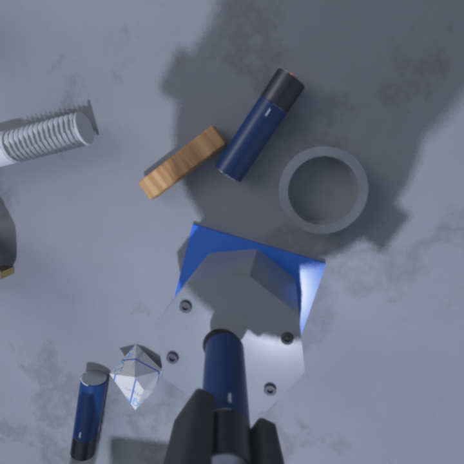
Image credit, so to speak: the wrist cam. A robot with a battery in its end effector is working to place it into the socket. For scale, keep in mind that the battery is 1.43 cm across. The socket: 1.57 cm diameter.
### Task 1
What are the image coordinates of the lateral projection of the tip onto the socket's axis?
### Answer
(217, 360)
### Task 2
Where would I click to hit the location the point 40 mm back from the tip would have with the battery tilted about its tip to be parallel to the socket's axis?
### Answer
(201, 425)
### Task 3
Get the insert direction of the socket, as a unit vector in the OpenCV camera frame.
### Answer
[0.14, -0.20, 0.97]
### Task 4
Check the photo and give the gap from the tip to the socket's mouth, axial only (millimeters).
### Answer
10 mm
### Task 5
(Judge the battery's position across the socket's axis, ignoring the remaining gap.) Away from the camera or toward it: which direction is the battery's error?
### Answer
Toward the camera.
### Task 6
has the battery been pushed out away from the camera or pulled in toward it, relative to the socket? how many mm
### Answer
pulled in toward the camera, 5 mm
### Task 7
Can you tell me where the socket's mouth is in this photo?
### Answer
(221, 346)
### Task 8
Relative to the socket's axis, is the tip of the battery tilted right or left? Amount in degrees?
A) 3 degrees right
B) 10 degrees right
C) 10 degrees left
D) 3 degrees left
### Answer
C
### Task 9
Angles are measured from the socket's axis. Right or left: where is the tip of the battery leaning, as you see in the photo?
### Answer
left
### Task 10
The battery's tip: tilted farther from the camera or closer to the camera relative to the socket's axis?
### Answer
Closer
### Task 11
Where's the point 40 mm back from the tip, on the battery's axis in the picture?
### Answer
(224, 440)
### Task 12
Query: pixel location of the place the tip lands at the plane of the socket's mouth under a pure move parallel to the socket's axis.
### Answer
(228, 336)
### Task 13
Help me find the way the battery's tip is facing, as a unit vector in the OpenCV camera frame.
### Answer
[-0.02, -0.31, 0.95]
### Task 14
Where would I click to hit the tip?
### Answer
(224, 349)
